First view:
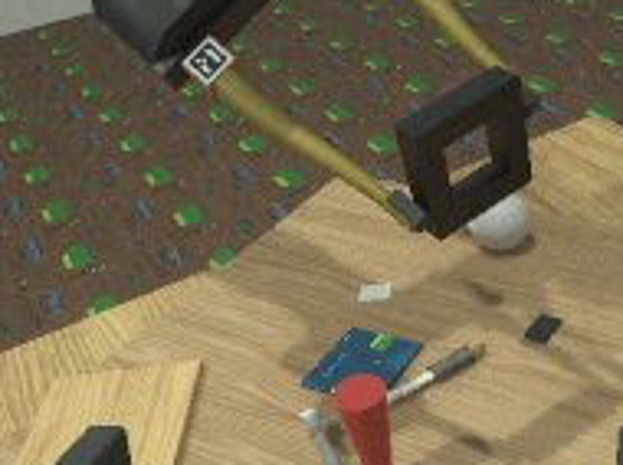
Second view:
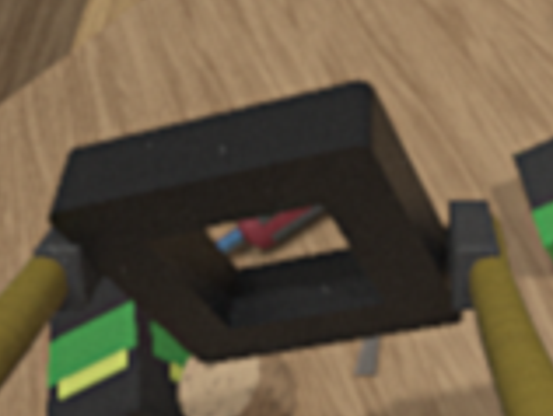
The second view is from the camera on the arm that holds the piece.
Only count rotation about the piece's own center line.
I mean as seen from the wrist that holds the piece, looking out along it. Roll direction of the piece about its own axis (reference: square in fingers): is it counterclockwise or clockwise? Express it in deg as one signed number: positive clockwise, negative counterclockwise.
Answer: -19
